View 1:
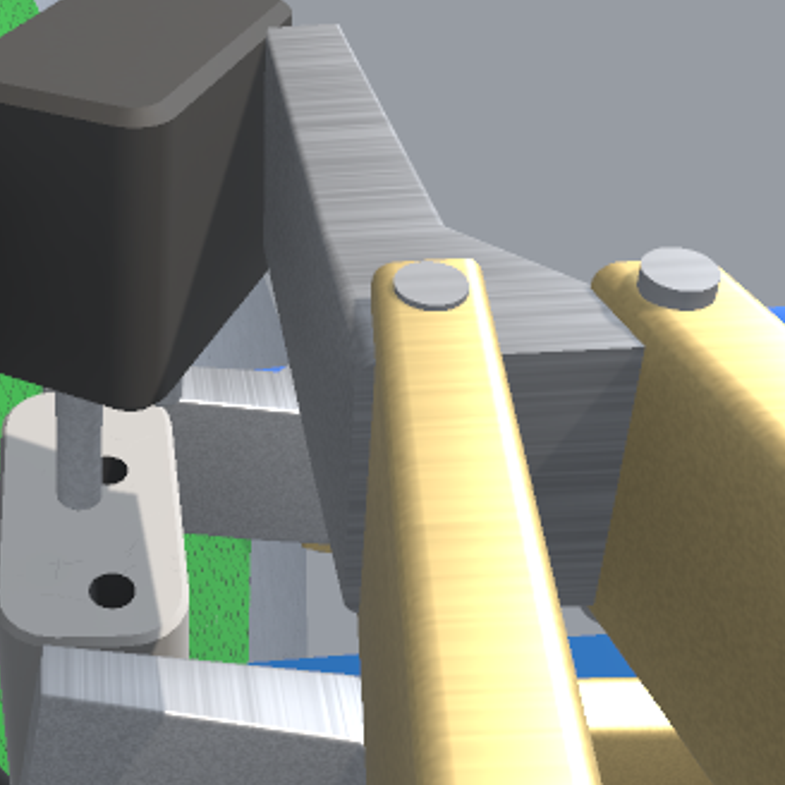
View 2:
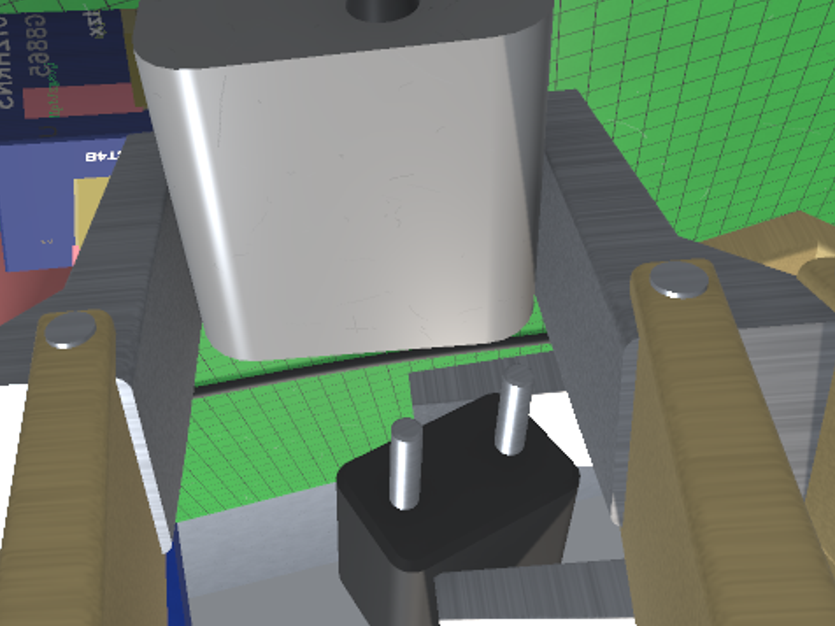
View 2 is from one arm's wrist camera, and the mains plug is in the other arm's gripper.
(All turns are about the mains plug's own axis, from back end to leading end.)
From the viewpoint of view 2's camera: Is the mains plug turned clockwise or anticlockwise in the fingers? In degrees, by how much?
anticlockwise, 28 degrees
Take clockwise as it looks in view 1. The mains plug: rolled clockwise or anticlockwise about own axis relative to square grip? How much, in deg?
clockwise, 28 degrees
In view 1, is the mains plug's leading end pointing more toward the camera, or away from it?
away
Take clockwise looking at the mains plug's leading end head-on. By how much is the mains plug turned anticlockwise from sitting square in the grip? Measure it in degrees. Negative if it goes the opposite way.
+28
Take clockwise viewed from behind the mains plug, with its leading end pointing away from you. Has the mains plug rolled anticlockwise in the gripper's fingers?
no
